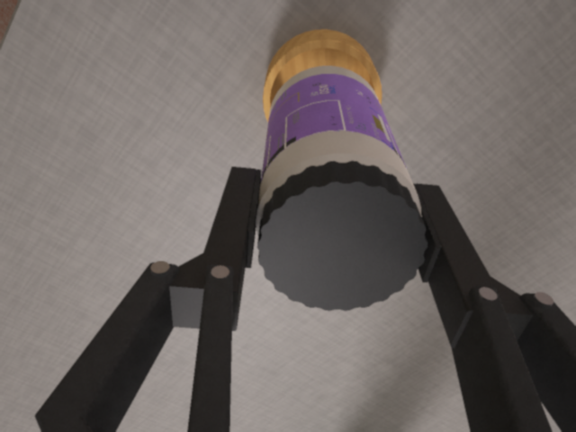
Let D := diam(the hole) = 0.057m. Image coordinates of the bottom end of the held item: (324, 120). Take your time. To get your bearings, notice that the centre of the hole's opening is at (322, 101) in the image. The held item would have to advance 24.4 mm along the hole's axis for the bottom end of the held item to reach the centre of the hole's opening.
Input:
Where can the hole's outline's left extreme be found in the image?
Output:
(270, 109)
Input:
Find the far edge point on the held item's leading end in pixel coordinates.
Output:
(329, 165)
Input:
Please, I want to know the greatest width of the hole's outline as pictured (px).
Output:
105
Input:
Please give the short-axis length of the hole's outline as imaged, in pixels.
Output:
99
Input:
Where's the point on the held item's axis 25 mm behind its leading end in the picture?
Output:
(327, 143)
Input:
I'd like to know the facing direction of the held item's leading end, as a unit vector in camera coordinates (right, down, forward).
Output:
[0.02, -0.59, 0.81]
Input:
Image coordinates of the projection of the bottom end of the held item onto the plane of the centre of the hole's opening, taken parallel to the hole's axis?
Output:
(322, 102)
